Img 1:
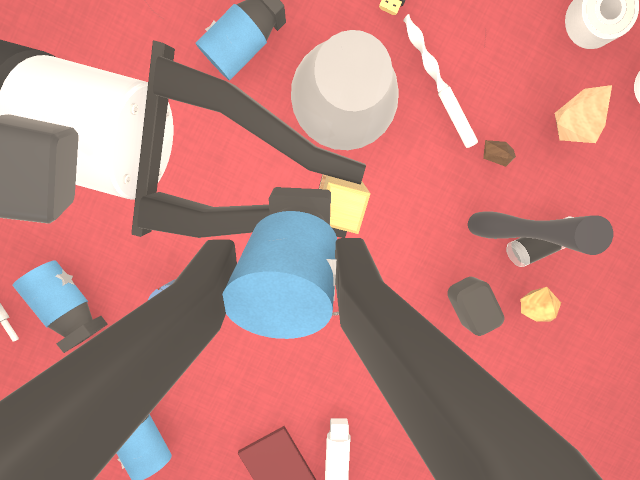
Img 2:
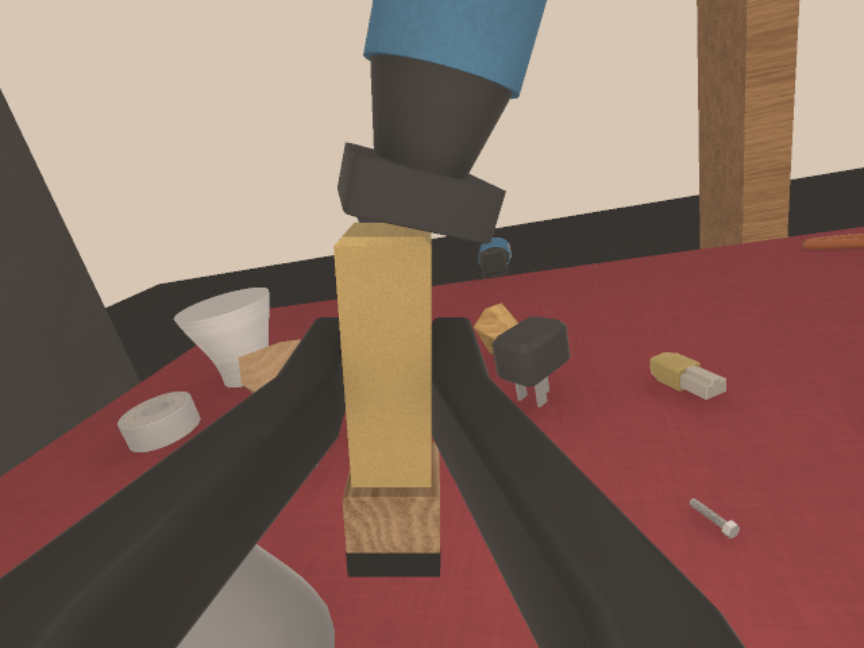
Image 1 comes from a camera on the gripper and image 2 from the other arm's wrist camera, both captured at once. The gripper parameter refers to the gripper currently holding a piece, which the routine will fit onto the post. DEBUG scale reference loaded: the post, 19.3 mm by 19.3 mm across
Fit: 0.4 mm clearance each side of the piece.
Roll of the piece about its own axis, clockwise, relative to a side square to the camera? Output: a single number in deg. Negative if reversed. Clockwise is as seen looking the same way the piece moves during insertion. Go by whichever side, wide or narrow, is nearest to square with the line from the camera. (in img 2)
-12
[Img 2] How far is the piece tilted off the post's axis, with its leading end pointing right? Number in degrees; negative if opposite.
-14
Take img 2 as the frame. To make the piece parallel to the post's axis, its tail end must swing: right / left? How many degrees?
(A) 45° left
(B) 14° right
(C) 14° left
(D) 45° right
C
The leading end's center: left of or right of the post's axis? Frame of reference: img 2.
Right
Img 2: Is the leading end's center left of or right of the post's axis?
Right
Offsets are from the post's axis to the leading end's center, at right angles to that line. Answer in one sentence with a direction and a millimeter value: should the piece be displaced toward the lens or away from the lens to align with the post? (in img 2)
It should be displaced 17.6 mm away from the lens.
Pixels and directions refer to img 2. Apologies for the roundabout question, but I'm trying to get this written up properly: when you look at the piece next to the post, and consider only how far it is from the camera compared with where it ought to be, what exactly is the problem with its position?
It's too close to the camera
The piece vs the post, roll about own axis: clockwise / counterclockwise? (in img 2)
Counterclockwise
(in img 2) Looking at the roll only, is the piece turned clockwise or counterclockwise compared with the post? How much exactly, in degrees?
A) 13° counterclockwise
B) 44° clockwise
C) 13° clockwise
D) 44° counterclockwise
A
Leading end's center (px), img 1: [302, 214]
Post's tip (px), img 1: [343, 209]
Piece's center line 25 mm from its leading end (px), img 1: [293, 244]
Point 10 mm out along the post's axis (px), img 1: [344, 214]
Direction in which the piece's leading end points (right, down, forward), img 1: [0.08, -0.51, 0.86]
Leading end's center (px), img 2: [408, 214]
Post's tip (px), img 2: [386, 229]
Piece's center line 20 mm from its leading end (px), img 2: [436, 93]
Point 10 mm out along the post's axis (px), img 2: [384, 180]
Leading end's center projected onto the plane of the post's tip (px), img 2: [408, 247]
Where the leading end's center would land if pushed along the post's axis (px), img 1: [302, 211]
